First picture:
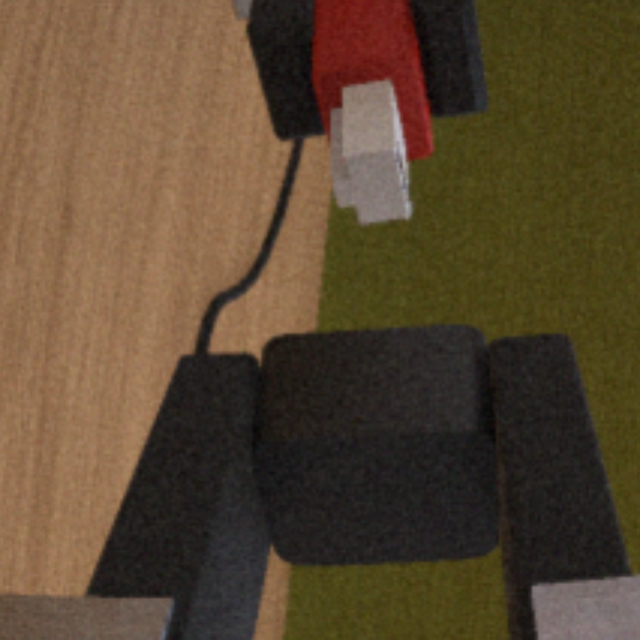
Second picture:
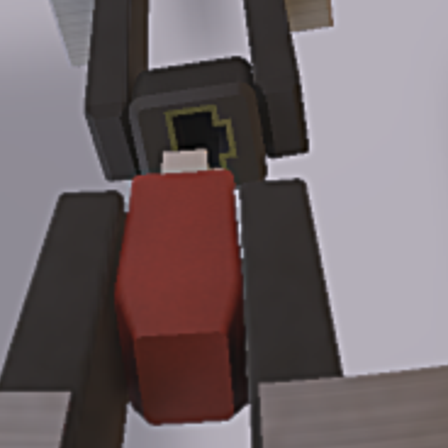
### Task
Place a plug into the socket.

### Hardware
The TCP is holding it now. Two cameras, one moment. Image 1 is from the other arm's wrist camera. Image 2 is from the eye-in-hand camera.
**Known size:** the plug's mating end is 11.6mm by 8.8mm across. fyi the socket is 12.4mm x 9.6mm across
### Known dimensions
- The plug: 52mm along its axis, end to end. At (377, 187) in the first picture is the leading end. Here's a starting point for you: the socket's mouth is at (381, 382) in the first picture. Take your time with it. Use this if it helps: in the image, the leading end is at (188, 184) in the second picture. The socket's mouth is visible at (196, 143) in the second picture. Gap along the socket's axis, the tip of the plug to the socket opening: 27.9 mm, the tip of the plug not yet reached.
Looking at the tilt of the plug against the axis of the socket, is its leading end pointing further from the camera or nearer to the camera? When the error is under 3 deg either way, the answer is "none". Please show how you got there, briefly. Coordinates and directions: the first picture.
Leading end at (377, 187)
30 mm back along its center line: (371, 55)
If it were straight, that would be at (378, 62)
The difference has a component of 7.4 px nearer to the camera
At about 5.83 px/mm, that's 7.4 / 5.83 = 1.3 mm
Its tail end leans asin(1.3 / 30) = 2° that way, so its leading end points further from the camera
Answer: none
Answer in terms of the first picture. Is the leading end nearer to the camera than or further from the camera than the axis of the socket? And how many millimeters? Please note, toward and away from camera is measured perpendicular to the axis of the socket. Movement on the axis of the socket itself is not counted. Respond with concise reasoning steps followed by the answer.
The first picture: leading end at (377, 187), socket at (381, 382)
The second picture: leading end at (188, 184), socket at (196, 143)
Let g be the gap along the axis, d the offset away from the first picture's camera, and s the offset to the right in the first picture
s ≈ -0.7 mm
In the first picture it looks 24.3 mm out along the axis: 0.73 g - 0.68 d = 24.3
In the second picture it looks 6.6 mm out along the axis: 0.42 g + 0.87 d + 0.27 s = 6.6
Solving: g = 28.0 mm, d = -5.7 mm
Answer: Nearer, 5.7 mm
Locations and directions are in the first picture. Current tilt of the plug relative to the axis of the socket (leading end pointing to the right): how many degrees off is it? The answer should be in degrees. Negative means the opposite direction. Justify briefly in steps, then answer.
Leading end at (377, 187)
30 mm back along its center line: (371, 55)
If it were straight, that would be at (378, 62)
The difference has a component of 6.6 px to the left
At about 6.83 px/mm, that's 6.6 / 6.83 = 1.0 mm
Its tail end leans asin(1.0 / 30) = 2° that way, so its leading end points to the right
Answer: 2
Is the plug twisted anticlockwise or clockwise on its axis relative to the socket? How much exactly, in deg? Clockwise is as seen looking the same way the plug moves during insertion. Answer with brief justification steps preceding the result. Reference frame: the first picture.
Across its leading end, its midline runs from (342, 193) to (411, 182)
Matched to the socket, that would run from (342, 190) to (412, 184)
So it's rolled about 5° clockwise
Answer: Clockwise, 5 deg
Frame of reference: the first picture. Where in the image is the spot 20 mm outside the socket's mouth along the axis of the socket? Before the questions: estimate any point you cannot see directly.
(382, 263)
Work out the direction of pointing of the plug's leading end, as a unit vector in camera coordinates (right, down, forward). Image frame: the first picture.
[0.02, 0.57, -0.82]
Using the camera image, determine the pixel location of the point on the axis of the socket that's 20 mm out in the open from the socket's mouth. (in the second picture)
(194, 192)
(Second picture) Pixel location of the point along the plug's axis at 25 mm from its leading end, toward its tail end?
(186, 261)
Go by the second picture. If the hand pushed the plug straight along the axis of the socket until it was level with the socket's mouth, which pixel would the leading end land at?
(192, 115)
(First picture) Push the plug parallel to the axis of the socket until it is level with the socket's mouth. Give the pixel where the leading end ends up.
(376, 347)
